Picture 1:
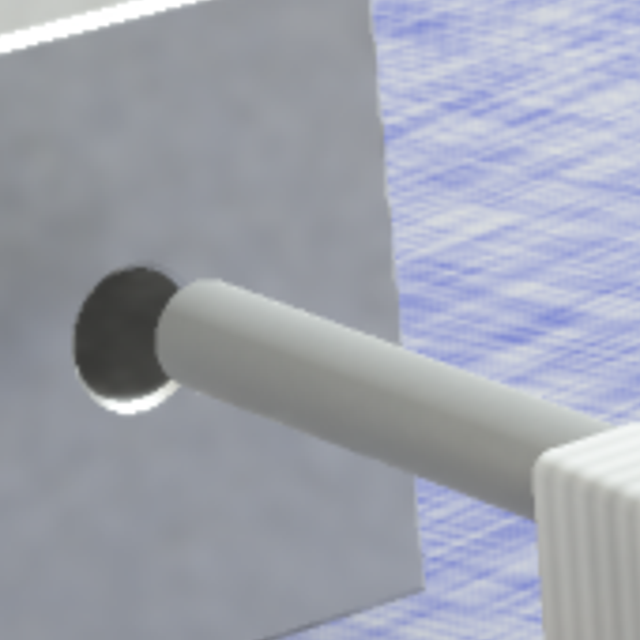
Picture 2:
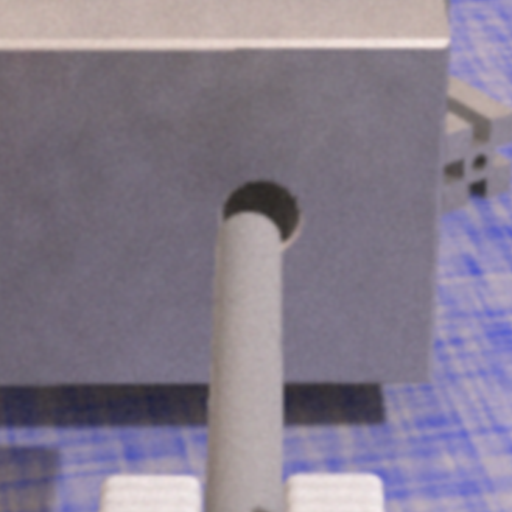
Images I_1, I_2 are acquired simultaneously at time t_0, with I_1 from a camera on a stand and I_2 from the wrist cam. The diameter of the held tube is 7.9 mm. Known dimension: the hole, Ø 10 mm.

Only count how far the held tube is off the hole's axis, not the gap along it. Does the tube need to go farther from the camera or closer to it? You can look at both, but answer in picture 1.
Farther from the camera, by 2.8 mm.
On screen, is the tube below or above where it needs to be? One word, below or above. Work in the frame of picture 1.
above
